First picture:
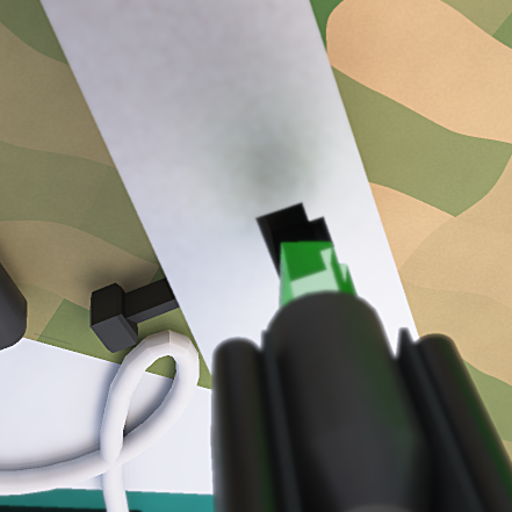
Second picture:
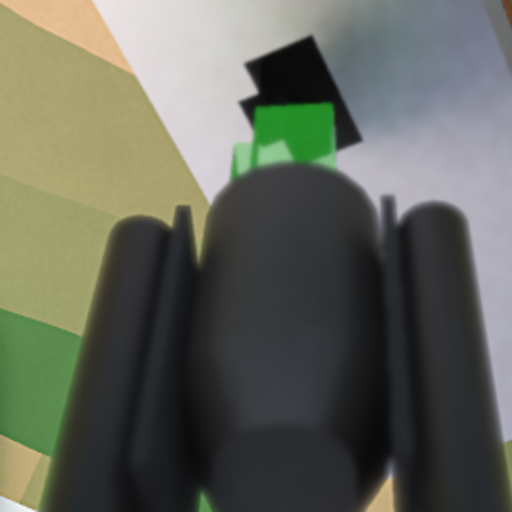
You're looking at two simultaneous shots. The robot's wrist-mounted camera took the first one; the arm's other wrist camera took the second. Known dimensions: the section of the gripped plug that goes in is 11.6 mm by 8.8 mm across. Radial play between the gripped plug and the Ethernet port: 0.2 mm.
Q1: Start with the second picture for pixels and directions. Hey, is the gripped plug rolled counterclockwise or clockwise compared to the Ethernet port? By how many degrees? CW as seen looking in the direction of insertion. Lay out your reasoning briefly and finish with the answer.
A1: Across its tip, its midline runs from [249, 165] to [348, 160]
Matched to the Ethernet port, that would run from [254, 181] to [344, 145]
So it's rolled about 21° clockwise
Answer: Clockwise, 21°
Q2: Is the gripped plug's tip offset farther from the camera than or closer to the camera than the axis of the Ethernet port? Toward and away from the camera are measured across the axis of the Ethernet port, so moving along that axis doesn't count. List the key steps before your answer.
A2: The second picture: tip at [298, 163], Ethernet port at [304, 103]
The first picture: tip at [304, 279], Ethernet port at [291, 244]
Let g be the gap along the axis, d the offset away from the second picture's camera, and s the offset to the right in the second picture
s ≈ -0.3 mm
In the second picture it looks 5.3 mm out along the axis: 0.45 g + 0.89 d = 5.3
In the first picture it looks 4.8 mm out along the axis: 0.53 g - 0.79 d - 0.29 s = 4.8
Solving: g = 10.1 mm, d = 0.8 mm
Answer: Farther
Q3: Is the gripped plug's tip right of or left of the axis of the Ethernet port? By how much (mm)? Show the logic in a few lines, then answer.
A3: Tip at [298, 163], Ethernet port at [304, 103]
Gap along the axis ≈ 10.1 mm
Pushed straight in, it lands at [301, 110]
Its miss has a component of 3.1 px left
Scale that way ≈ 10.54 px/mm
Offset = 3.1 / 10.54 = 0.3 mm
Answer: Left, 0.3 mm
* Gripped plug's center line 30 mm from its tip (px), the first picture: [345, 448]
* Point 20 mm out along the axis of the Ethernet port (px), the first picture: [312, 330]
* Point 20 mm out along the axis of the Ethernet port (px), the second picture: [300, 213]
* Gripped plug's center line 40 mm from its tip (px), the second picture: [286, 469]
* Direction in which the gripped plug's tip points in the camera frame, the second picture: [0.02, -0.60, 0.80]
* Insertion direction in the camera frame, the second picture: [0.02, -0.60, 0.80]
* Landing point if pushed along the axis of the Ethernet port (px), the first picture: [294, 239]
